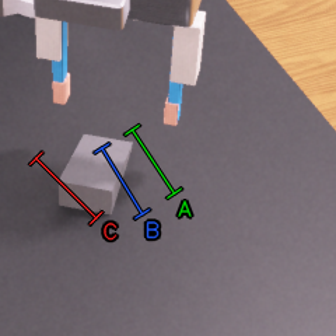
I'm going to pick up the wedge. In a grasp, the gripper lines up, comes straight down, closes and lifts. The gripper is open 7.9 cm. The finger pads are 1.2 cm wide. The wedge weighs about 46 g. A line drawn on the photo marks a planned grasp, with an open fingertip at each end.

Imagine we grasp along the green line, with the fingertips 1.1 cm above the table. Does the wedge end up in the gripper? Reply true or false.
false
